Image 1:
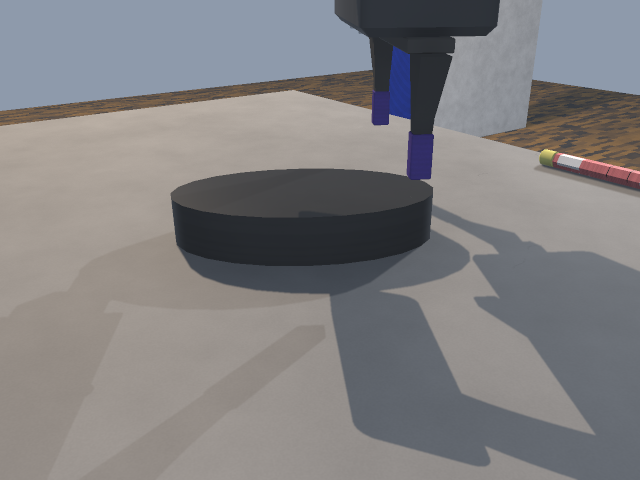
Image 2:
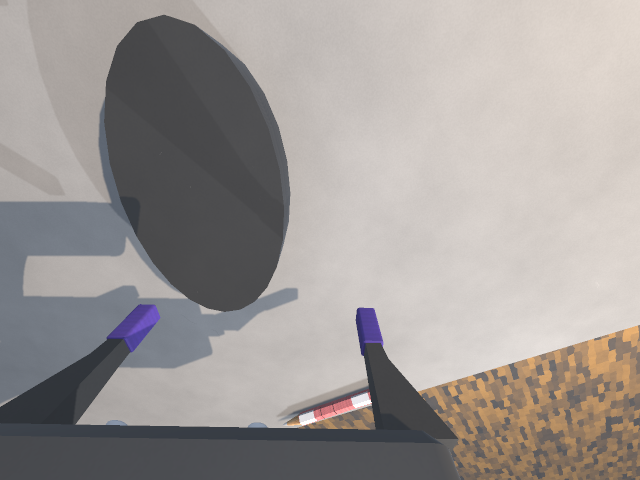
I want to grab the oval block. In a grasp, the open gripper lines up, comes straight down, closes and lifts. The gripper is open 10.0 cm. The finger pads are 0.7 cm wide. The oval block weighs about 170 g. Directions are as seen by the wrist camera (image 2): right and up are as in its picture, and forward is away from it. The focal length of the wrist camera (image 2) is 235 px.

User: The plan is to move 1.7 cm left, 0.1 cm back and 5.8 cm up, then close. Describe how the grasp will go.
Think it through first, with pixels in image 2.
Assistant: Open fingertips: (123, 195) and (322, 198)
Their height above the table: 1.4 cm
Way in: clear.
The fingers overlap it by 1.0 cm from their tips.
Width at the pads: 7.5 cm
Once gripped, the pads press on it head-on.
Weight: about 170 g
Center of mass: (213, 197), 0.2 cm horizontally from the middle of where it's gripped
The pads can hold that.
Answer: It's held firmly, and lifts cleanly.
